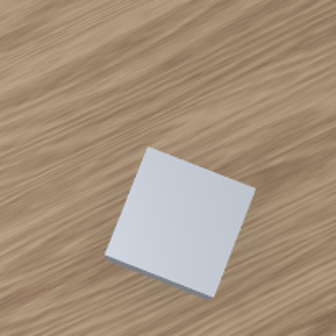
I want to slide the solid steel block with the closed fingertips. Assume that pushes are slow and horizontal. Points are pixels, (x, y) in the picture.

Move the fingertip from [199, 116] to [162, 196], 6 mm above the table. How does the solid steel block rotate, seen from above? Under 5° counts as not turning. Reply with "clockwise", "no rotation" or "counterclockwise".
counterclockwise
